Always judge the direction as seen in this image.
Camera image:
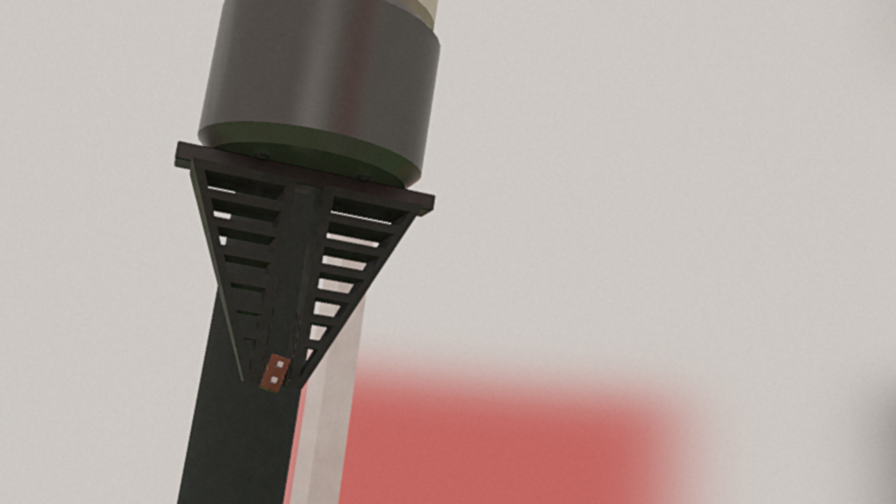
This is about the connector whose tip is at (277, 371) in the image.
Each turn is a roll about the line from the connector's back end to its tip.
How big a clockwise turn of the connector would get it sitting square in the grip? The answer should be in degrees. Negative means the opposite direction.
-11
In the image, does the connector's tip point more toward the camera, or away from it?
toward
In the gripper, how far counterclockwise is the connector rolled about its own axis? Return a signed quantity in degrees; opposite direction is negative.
-11
